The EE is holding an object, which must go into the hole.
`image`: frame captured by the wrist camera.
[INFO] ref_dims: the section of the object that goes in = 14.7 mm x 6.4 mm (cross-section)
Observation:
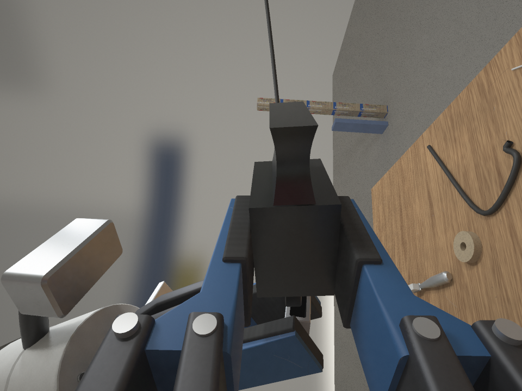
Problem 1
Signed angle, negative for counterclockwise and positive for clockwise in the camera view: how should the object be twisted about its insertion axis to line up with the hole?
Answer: 8°
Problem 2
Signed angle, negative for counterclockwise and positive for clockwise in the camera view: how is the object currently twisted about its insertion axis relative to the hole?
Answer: -8°
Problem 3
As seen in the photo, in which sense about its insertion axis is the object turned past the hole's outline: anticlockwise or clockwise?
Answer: anticlockwise
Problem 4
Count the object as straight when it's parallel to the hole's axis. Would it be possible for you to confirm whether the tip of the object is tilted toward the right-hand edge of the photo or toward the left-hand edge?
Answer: It is tilted toward the right-hand edge.
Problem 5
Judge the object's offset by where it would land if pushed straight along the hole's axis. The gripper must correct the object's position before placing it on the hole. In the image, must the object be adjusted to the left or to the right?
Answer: To the right
